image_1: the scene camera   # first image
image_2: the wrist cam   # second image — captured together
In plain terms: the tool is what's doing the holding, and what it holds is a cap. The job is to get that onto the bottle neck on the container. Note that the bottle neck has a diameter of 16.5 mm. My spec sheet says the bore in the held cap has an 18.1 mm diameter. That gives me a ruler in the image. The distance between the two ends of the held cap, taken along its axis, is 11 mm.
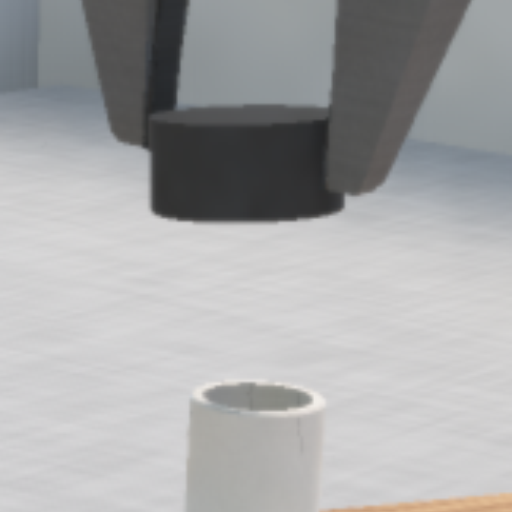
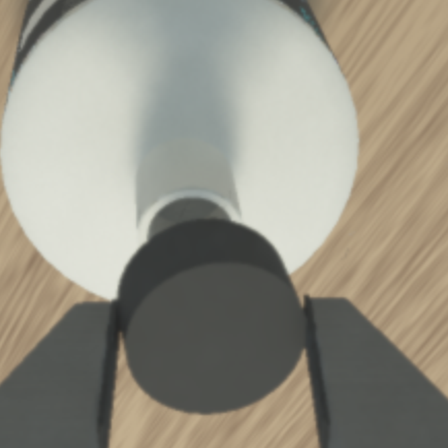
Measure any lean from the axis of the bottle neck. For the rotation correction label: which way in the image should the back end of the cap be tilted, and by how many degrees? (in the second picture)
Left, 5°

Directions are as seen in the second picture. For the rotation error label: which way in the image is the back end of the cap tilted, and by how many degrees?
Right, 5°

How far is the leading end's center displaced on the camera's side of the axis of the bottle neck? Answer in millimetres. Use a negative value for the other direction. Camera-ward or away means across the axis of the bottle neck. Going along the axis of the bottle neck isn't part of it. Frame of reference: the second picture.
4.5

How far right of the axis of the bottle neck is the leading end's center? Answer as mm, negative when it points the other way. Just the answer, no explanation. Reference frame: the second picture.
0.6

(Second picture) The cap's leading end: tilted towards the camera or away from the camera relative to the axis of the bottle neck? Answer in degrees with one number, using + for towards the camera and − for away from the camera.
1

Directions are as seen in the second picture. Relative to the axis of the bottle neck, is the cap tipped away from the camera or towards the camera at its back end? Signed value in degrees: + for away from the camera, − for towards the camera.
1
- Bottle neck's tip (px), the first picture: [258, 396]
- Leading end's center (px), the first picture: [248, 210]
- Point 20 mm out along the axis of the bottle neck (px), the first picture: [266, 234]
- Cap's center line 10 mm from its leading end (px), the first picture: [246, 125]
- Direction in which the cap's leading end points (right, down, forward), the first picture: [0.02, 0.97, 0.22]
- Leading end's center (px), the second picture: [202, 294]
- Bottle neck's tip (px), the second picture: [191, 236]
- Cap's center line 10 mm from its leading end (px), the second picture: [215, 336]
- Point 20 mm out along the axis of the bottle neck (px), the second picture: [200, 307]
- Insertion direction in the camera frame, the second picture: [-0.08, -0.59, 0.80]
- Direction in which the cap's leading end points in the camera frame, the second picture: [-0.16, -0.59, 0.79]
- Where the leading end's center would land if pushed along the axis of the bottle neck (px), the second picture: [191, 210]
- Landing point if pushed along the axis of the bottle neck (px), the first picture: [237, 403]

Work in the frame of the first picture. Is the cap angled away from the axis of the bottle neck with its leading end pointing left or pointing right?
Right

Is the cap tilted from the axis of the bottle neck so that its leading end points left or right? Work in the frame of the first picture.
Right
